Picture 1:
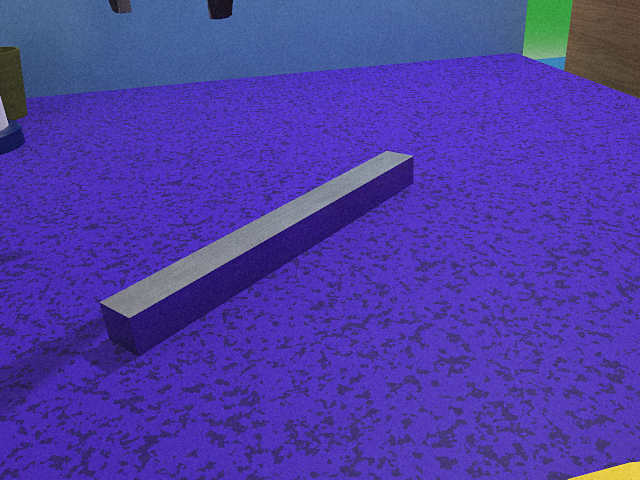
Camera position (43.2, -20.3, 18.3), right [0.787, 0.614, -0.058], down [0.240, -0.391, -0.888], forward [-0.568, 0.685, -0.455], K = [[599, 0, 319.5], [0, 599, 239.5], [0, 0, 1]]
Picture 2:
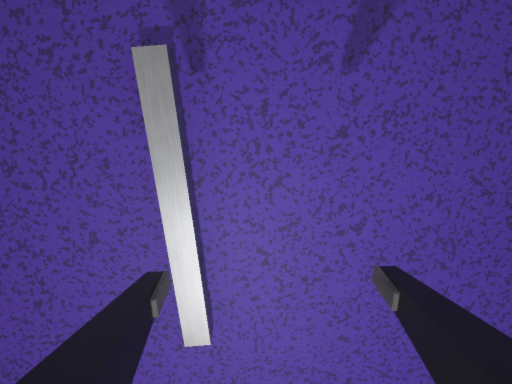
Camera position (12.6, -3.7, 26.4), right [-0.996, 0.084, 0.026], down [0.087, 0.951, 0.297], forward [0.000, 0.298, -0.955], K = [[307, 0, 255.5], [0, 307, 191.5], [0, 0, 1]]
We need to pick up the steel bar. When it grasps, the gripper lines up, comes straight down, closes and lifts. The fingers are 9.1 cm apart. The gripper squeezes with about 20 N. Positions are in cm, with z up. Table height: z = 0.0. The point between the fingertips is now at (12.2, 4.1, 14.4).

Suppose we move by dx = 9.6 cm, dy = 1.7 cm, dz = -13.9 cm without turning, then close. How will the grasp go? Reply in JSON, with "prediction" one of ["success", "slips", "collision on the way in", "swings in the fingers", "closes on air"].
{"prediction": "success"}

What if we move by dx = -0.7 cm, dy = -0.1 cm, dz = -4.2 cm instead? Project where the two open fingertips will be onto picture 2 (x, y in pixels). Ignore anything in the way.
(199, 234) and (356, 231)

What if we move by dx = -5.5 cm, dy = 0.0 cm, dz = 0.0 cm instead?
(293, 267) and (493, 262)

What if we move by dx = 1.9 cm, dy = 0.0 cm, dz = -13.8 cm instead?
(187, 191) and (290, 189)

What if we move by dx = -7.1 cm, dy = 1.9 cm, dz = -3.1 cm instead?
(314, 264) and (474, 261)

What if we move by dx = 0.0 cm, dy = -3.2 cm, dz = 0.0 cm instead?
(157, 211) and (374, 207)

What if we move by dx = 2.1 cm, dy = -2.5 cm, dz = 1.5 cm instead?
(94, 247) and (334, 241)

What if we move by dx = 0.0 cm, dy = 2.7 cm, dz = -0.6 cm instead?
(182, 318) and (366, 313)
